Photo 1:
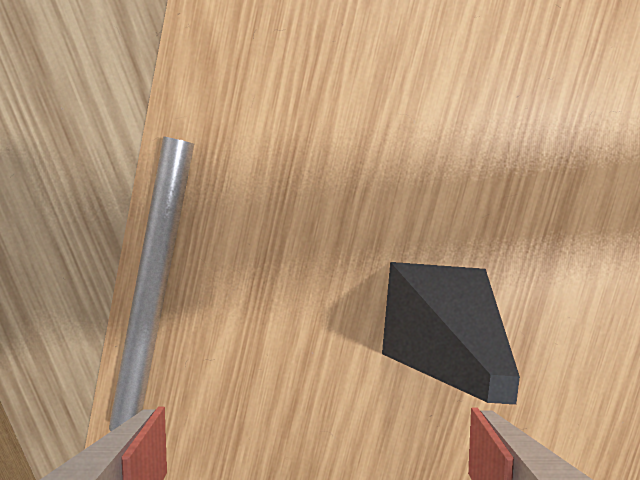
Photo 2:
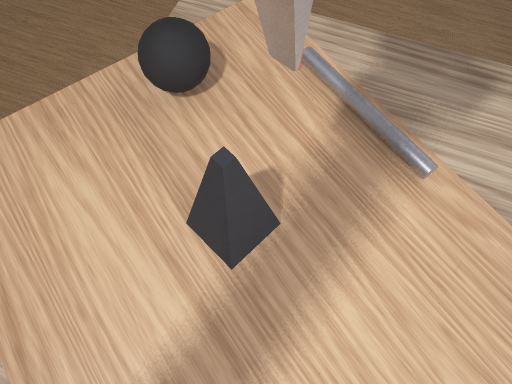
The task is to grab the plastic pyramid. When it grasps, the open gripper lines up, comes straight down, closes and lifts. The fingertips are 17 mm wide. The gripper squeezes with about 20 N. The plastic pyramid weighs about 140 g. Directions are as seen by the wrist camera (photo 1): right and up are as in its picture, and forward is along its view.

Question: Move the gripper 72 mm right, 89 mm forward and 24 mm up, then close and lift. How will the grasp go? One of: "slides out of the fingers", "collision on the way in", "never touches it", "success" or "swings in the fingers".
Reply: never touches it

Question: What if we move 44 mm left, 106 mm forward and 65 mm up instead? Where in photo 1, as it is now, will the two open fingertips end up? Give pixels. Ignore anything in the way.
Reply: [147, 201] and [301, 201]

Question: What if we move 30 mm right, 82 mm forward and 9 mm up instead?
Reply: [306, 333] and [479, 333]

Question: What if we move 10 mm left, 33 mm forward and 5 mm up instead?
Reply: [169, 378] and [402, 378]
